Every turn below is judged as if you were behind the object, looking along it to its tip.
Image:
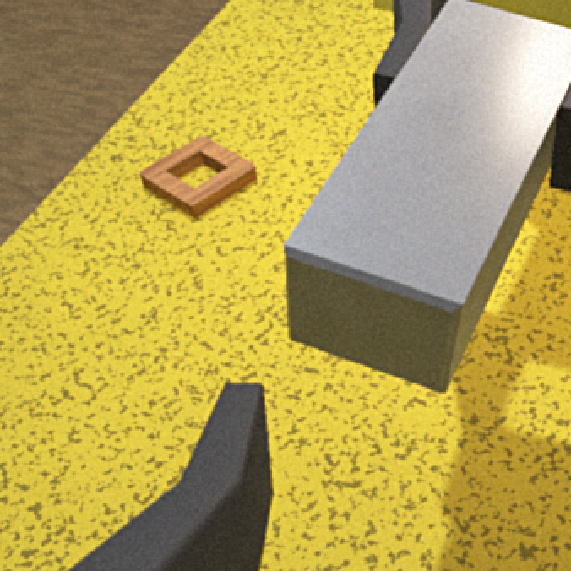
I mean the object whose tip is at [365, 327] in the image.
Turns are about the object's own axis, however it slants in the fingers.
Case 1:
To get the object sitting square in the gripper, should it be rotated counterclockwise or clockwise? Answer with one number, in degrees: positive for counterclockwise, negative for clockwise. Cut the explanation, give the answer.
-7
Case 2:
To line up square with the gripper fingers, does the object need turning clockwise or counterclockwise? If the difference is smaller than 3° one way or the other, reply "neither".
clockwise
